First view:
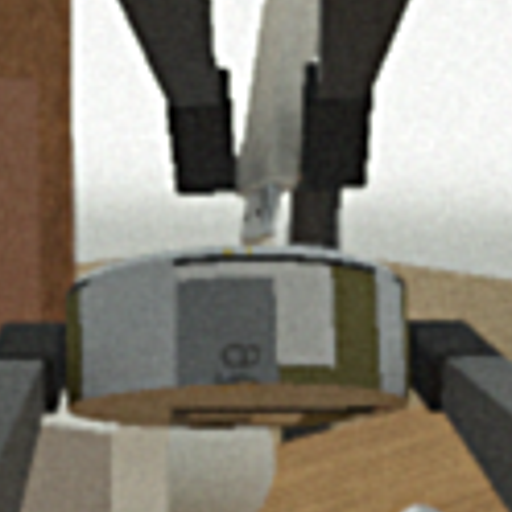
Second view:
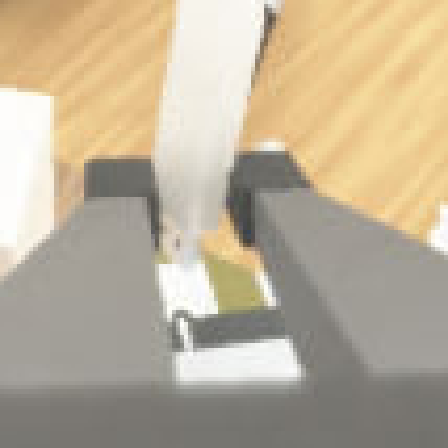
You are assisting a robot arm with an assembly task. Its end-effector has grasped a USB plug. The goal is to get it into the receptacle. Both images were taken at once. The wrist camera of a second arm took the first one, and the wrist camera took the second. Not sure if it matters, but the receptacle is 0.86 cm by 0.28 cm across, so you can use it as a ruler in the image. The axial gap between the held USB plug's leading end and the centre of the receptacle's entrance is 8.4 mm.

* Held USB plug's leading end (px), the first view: [257, 240]
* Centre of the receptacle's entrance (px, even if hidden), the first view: [265, 290]
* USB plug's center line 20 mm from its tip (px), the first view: [276, 103]
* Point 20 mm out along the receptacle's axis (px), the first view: [261, 145]
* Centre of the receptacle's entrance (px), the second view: [185, 329]
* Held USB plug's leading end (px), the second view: [174, 254]
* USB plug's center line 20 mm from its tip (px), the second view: [198, 126]
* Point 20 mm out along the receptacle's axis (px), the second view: [184, 209]
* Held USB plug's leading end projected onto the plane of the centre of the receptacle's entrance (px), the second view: [175, 302]
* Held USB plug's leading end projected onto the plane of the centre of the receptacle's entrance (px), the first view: [258, 300]

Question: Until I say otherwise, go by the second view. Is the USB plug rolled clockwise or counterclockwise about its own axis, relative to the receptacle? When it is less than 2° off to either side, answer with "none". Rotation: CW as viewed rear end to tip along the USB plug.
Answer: Counterclockwise

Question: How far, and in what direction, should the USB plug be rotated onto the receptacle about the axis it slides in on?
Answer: 21 degrees clockwise

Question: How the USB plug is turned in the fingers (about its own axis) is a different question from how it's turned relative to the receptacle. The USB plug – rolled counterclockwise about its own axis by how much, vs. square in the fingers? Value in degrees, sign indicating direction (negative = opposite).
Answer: 28

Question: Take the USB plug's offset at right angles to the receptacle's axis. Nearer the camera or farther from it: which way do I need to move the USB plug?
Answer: Nearer the camera.

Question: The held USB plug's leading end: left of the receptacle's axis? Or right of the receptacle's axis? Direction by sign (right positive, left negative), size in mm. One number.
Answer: -1.4

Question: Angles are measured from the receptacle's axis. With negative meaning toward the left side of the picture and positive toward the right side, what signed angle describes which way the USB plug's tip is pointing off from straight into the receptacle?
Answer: -9°

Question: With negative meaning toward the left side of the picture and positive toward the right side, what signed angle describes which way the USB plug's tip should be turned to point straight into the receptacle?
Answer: +9°

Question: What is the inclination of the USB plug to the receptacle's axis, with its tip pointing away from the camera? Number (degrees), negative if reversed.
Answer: -2

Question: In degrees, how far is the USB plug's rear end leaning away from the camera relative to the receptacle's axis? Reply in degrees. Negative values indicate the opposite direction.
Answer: 2
